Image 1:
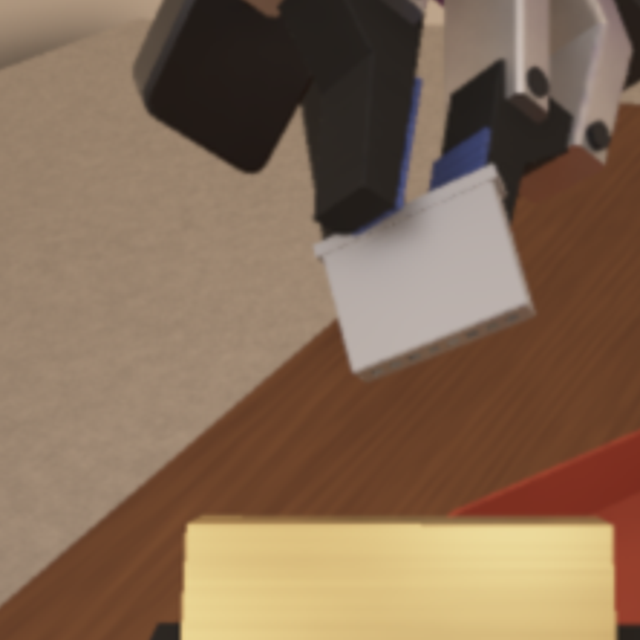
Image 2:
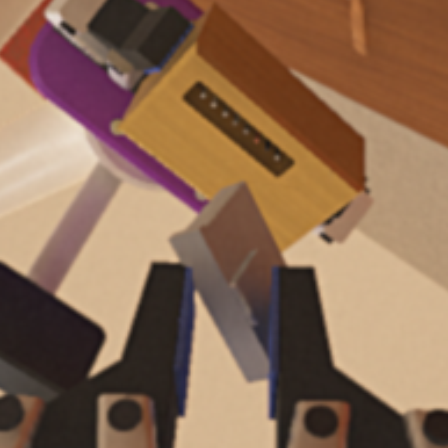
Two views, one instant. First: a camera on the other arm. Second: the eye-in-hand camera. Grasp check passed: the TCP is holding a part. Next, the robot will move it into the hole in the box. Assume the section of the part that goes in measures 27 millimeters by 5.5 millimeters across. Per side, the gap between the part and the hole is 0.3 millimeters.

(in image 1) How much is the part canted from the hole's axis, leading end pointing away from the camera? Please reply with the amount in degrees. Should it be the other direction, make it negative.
1
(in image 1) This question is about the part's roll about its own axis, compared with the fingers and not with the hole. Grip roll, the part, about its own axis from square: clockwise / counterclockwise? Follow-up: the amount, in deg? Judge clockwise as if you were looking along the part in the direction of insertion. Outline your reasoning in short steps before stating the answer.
Across its leading end, its midline runs from (359, 378) to (532, 310)
Square in the fingers, that would run from (385, 386) to (510, 297)
So it's rolled about 29° counterclockwise
So: counterclockwise, 29°
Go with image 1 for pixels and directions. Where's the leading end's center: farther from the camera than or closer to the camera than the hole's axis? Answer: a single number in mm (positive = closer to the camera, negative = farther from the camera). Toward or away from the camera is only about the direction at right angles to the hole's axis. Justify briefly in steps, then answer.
Image 1: leading end at (443, 345), hole at (364, 550)
Image 2: leading end at (265, 248), hole at (239, 131)
Let g be the gap along the axis, d the offset away from image 1's camera, and s the offset to the right in image 1
s ≈ 10.9 mm
In image 1 it looks 29.4 mm out along the axis: 0.98 g - 0.21 d + 0.01 s = 29.4
In image 2 it looks 19.2 mm out along the axis: 0.52 g - 0.77 d + 0.38 s = 19.2
Solving: g = 30.0 mm, d = 0.7 mm
So: -0.7
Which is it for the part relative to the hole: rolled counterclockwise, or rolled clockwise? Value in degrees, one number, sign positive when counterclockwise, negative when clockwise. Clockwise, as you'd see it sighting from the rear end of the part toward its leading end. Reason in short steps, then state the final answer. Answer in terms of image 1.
Across its leading end, its midline runs from (359, 378) to (532, 310)
Matched to the hole, that would run from (351, 368) to (533, 322)
So it's rolled about 19° clockwise
So: -19
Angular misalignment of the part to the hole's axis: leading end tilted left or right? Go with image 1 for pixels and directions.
right
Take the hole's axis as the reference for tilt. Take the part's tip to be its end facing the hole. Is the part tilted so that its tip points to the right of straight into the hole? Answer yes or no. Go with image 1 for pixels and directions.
yes
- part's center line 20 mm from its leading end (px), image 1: (408, 219)
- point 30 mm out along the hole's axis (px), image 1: (367, 343)
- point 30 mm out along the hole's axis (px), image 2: (216, 216)
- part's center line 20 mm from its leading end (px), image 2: (225, 308)
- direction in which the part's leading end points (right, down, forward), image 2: [0.33, -0.47, 0.82]
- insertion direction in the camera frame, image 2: [0.13, -0.63, 0.77]
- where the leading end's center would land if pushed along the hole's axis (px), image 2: (280, 159)
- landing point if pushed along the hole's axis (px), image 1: (443, 552)
